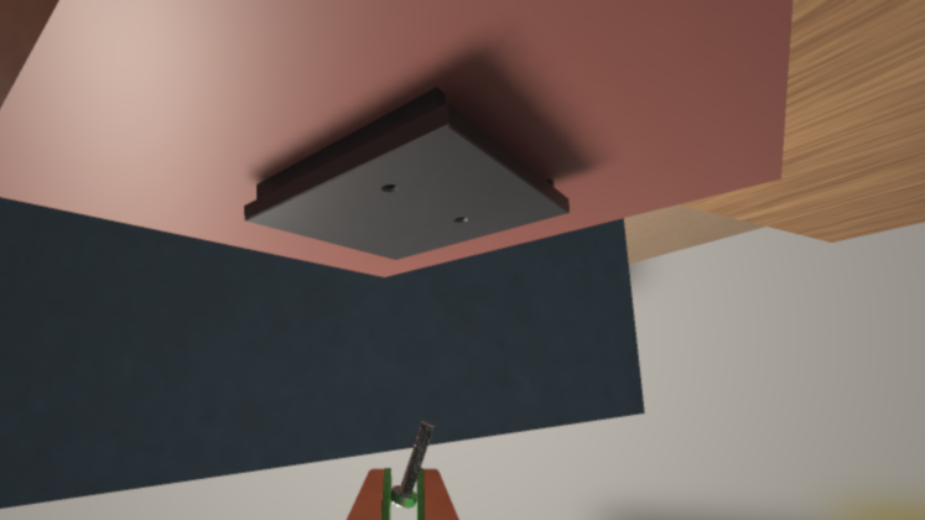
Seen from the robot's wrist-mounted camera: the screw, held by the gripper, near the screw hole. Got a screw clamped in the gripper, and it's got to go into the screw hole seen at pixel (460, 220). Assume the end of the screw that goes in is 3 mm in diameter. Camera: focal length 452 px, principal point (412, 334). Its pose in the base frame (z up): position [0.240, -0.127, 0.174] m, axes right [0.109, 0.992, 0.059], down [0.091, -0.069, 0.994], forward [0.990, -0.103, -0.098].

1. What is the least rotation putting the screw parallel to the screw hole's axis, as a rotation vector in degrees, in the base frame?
[-23, -6, 0]

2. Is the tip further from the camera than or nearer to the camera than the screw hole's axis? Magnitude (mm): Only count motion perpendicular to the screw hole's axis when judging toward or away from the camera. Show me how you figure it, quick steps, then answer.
Tip at (428, 423), screw hole at (460, 220)
Gap along the axis ≈ 58.6 mm
Pushed straight in, it lands at (412, 154)
Its miss has a component of 67.1 px nearer to the camera
Scale that way ≈ 1.49 px/mm
Offset = 67.1 / 1.49 = 45.0 mm
Answer: Nearer, 45.0 mm

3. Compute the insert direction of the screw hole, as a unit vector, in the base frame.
[0.00, 0.00, -1.00]

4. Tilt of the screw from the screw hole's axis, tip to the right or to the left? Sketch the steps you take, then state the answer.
Tip at (428, 423)
10 mm back along its center line: (413, 467)
If it were straight, that would be at (431, 472)
The difference has a component of 18.3 px to the left
At about 4.79 px/mm, that's 18.3 / 4.79 = 3.8 mm
Its back end leans asin(3.8 / 10) = 22° that way, so its tip points to the right
Answer: Right

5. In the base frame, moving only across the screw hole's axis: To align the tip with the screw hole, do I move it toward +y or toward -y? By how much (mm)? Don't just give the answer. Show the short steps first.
Move to the right ≈ 11.5 mm, along [0.02, 1.00, 0.00]
Move further from the camera ≈ 45.0 mm, along [1.00, -0.02, 0.00]
y: 11.5 × 1.0 + 45.0 × -0.02 = 10.6 mm
Answer: +y, 10.6 mm

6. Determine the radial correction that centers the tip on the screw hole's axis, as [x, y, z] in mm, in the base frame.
[45.2, 10.6, 0.0]

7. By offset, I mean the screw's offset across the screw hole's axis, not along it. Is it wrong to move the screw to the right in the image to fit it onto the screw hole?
No

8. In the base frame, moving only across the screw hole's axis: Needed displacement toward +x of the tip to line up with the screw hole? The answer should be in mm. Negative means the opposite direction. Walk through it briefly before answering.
Move to the right ≈ 11.5 mm, along [0.02, 1.00, 0.00]
Move further from the camera ≈ 45.0 mm, along [1.00, -0.02, 0.00]
x: 11.5 × 0.02 + 45.0 × 1.0 = 45.2 mm
Answer: 45.2

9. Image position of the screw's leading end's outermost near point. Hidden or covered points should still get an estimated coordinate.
(427, 424)

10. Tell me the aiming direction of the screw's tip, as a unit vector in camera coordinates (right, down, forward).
[0.32, -0.95, -0.05]
